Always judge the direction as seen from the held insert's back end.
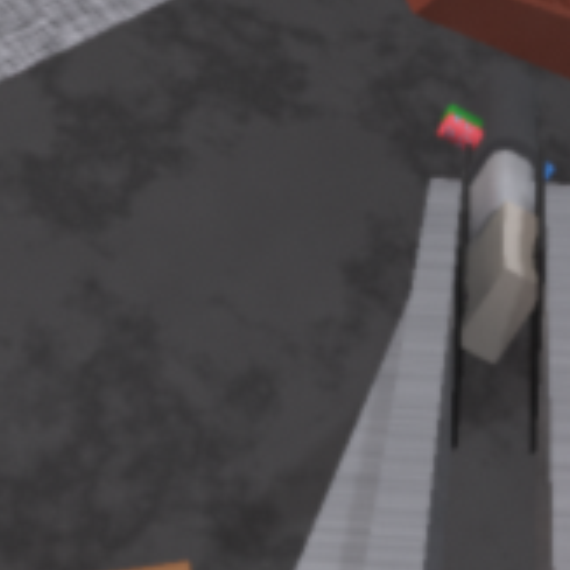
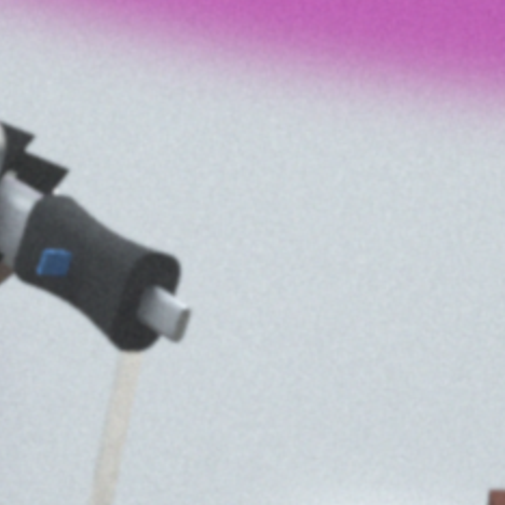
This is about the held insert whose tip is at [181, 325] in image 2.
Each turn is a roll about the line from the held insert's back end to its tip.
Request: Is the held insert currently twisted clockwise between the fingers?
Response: Yes
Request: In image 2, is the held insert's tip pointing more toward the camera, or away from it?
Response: Toward
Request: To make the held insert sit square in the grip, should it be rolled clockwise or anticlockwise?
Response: Anticlockwise
